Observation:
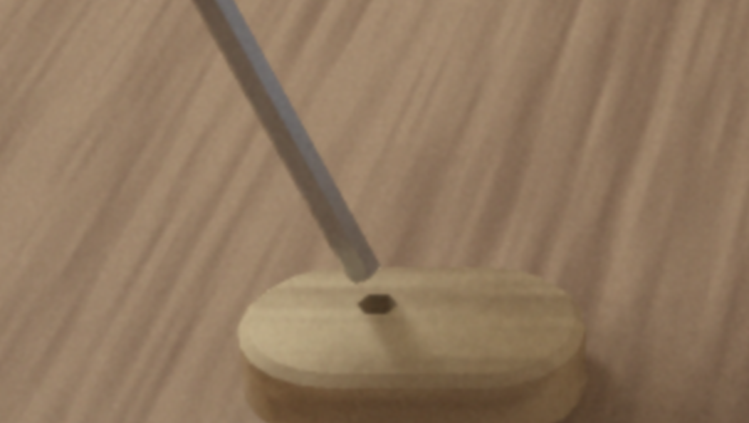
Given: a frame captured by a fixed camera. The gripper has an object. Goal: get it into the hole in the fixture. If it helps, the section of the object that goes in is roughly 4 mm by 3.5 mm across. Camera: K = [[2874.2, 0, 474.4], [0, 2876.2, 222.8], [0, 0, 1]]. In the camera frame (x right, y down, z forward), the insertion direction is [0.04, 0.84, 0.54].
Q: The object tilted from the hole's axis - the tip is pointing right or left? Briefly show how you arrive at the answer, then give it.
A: Tip at (364, 272)
30 mm back along its center line: (239, 48)
If it were straight, that would be at (347, 24)
The difference has a component of 109.6 px left
At about 9.92 px/mm, that's 109.6 / 9.92 = 11.0 mm
Its top leans asin(11.0 / 30) = 22° that way, so its tip points right
So: right

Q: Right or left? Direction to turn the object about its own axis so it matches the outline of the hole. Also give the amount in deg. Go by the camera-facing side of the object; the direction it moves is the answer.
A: Unclear from this view: probably between 6 degrees left and 22 degrees right. I'd look again from closer, or from another side.

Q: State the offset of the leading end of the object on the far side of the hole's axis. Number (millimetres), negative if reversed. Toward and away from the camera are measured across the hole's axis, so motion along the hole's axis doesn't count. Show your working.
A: Tip at (364, 272), hole at (377, 304)
Gap along the axis ≈ 4.0 mm
Pushed straight in, it lands at (366, 304)
Its miss has a component of 1.1 px away from the camera
Scale that way ≈ 5.22 px/mm
Offset = 1.1 / 5.22 = 0.2 mm
So: 0.2

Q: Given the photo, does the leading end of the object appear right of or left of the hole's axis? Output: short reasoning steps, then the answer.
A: Tip at (364, 272), hole at (377, 304)
Gap along the axis ≈ 4.0 mm
Pushed straight in, it lands at (366, 304)
Its miss has a component of 10.7 px left
Scale that way ≈ 9.34 px/mm
Offset = 10.7 / 9.34 = 1.1 mm
So: left

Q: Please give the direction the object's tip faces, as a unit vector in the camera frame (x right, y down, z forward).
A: [0.40, 0.76, 0.50]

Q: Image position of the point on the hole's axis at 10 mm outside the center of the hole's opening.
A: (372, 225)
